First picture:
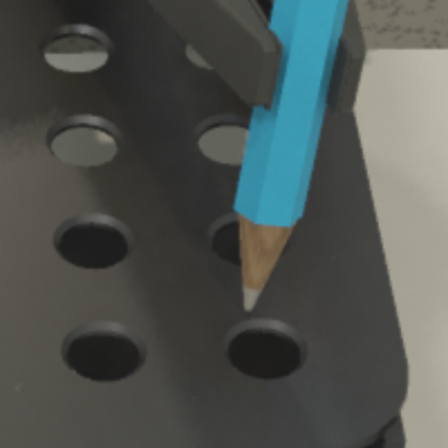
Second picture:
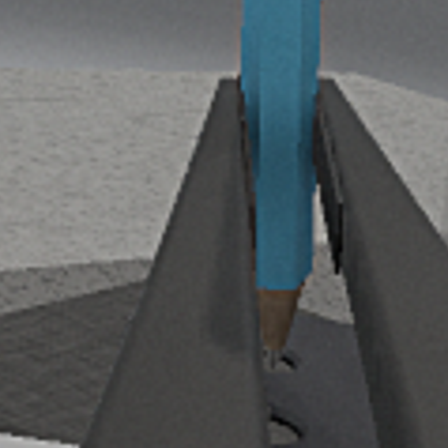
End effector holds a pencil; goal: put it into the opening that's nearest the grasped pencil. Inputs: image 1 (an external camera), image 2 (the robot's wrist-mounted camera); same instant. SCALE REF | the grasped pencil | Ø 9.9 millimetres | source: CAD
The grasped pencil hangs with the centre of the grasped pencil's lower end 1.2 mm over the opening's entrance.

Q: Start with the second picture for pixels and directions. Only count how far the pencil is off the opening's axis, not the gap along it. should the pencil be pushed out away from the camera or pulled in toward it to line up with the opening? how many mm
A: pushed out away from the camera, 6.9 mm

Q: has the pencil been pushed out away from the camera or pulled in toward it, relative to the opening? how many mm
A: pulled in toward the camera, 6.9 mm

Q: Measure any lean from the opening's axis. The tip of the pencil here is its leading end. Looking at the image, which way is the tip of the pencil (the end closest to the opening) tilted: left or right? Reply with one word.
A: right

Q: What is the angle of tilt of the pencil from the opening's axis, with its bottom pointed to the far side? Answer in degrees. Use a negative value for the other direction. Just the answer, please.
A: 17

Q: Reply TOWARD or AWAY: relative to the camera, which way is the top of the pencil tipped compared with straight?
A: TOWARD
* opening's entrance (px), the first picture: (265, 348)
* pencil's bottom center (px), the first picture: (248, 309)
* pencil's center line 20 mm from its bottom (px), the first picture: (273, 183)
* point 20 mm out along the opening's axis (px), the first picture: (279, 245)
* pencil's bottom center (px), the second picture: (274, 367)
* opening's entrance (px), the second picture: (260, 355)
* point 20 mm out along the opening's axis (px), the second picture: (279, 220)
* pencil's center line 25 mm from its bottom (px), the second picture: (277, 209)
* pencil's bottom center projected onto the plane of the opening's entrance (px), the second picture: (273, 375)
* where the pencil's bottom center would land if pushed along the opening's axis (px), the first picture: (247, 314)

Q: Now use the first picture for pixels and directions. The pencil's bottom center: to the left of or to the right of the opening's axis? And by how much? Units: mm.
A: 3.2 mm left

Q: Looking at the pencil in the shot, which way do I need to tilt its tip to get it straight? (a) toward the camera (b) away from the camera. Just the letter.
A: b
